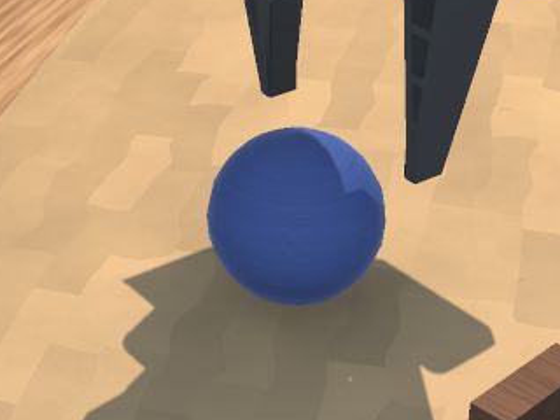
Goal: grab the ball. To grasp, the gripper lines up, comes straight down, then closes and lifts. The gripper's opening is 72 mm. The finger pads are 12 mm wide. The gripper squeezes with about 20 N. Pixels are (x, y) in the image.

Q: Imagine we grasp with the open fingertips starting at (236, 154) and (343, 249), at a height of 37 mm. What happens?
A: It's held firmly, and lifts cleanly.
